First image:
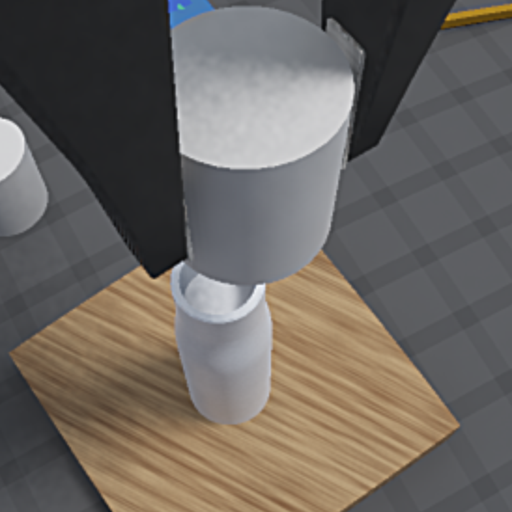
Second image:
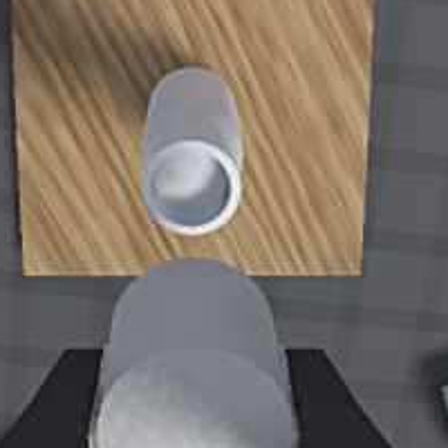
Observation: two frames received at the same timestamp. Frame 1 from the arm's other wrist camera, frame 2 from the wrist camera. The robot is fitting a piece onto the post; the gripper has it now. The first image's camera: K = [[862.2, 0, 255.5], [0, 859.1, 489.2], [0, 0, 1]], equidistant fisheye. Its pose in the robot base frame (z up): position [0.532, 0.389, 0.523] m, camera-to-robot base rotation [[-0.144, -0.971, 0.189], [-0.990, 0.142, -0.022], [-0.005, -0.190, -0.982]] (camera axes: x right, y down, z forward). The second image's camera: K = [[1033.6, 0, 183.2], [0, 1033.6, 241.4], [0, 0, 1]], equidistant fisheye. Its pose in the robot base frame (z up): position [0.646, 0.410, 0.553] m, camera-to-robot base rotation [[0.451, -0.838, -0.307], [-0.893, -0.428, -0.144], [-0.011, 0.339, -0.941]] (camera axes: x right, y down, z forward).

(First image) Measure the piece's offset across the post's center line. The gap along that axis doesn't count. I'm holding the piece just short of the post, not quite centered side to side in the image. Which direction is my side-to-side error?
Rightward.

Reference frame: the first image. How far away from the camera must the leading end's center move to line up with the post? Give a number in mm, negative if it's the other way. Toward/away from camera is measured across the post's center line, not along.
8.1

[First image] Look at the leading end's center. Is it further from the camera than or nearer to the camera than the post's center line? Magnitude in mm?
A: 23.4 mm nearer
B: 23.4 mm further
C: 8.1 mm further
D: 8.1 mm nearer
D
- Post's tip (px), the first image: x=217, y=279
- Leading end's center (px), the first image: x=246, y=211
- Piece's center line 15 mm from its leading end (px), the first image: x=246, y=151
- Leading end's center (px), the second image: x=192, y=332
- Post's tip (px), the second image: x=191, y=188
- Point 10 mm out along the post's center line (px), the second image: x=191, y=206
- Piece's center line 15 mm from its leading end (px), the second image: x=193, y=380
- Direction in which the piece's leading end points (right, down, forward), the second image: [0.00, -0.34, 0.94]
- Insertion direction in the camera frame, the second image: [0.01, -0.34, 0.94]
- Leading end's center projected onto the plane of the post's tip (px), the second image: x=193, y=240
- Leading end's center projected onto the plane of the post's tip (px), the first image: x=250, y=317
